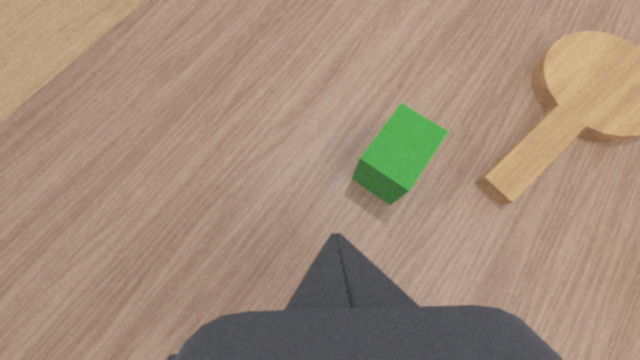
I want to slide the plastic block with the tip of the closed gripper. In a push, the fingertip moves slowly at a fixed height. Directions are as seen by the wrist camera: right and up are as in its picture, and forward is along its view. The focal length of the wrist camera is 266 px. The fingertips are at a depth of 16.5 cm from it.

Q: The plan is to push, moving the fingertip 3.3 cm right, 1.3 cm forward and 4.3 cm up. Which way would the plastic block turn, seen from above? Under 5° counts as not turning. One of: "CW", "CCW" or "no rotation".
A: no rotation

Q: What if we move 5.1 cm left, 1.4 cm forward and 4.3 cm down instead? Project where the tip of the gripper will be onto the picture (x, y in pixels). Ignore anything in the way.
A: [258, 301]

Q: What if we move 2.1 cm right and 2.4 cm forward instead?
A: [363, 234]

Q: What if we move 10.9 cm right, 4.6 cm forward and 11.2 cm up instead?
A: [470, 88]
